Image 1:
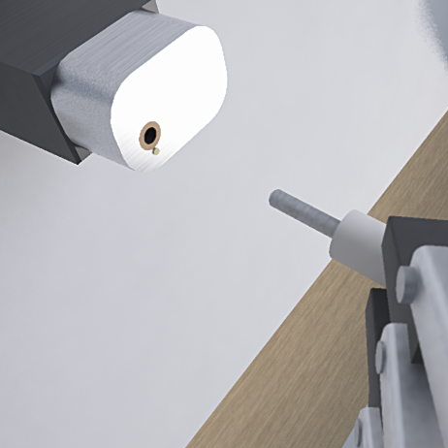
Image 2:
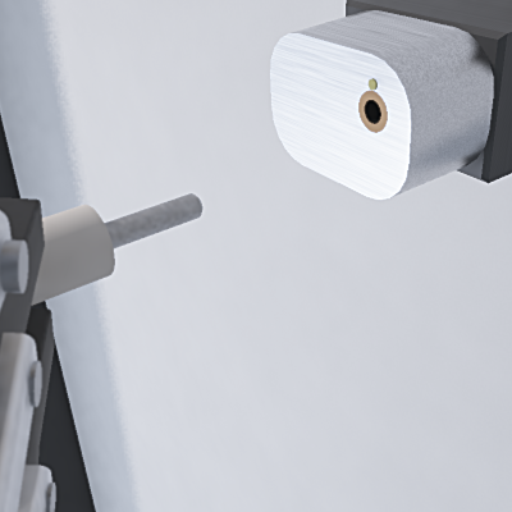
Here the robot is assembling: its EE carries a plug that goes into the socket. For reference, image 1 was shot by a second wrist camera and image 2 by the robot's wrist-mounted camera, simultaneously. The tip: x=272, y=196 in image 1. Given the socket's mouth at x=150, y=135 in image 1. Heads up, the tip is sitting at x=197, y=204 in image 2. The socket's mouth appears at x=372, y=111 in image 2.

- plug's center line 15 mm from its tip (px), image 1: x=331, y=227
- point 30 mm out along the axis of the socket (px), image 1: x=249, y=175
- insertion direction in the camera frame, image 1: [-0.86, -0.36, 0.37]
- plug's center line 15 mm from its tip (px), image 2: x=113, y=234
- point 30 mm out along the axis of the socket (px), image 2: x=232, y=162
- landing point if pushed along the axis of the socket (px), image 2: x=391, y=131
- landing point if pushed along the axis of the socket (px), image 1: x=133, y=139

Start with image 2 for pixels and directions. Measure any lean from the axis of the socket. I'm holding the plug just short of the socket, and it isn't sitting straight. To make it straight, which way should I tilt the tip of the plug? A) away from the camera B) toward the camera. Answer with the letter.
B

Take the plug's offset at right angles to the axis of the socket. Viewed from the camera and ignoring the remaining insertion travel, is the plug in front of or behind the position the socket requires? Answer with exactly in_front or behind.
in_front

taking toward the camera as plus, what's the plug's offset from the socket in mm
+3 mm

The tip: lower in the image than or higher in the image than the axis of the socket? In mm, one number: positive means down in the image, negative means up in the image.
+4

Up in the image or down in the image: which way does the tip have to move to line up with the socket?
up
